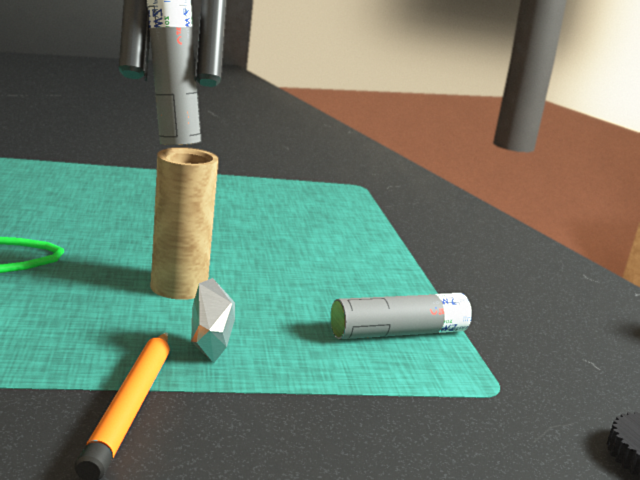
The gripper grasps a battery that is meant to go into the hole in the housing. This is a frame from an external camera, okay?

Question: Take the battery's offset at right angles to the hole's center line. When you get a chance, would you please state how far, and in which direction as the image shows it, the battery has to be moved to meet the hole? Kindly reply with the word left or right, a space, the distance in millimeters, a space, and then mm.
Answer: right 3.8 mm

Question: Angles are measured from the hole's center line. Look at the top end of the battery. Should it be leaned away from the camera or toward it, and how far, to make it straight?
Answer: Toward the camera, 8 degrees

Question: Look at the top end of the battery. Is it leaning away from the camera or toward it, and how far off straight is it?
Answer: Away from the camera, 8 degrees

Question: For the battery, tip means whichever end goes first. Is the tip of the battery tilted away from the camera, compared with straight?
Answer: No

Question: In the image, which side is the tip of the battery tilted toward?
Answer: Right

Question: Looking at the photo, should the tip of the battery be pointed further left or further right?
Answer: It should be pointed further left.

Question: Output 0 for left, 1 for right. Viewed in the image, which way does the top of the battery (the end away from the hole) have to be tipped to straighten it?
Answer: 1
